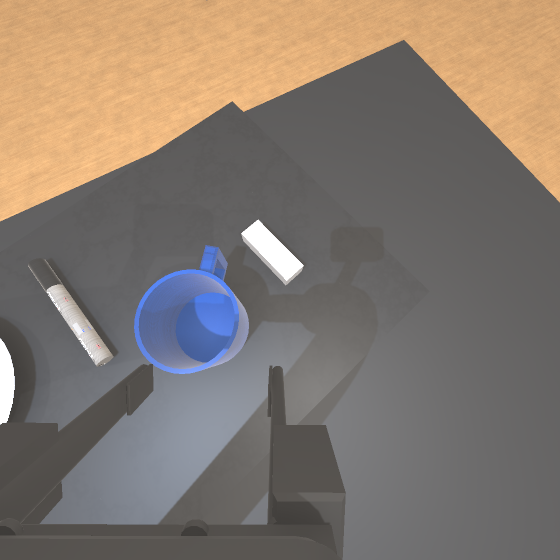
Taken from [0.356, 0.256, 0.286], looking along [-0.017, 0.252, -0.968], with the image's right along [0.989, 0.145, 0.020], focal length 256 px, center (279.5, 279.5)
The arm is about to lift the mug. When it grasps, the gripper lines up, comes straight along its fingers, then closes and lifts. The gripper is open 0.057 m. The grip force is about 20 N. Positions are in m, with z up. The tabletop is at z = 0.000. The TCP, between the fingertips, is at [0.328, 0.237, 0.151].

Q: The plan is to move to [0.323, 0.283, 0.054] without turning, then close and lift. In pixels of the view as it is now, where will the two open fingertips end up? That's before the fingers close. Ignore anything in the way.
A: [210, 310] and [274, 311]

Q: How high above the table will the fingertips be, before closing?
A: 0.054 m

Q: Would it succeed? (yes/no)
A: yes
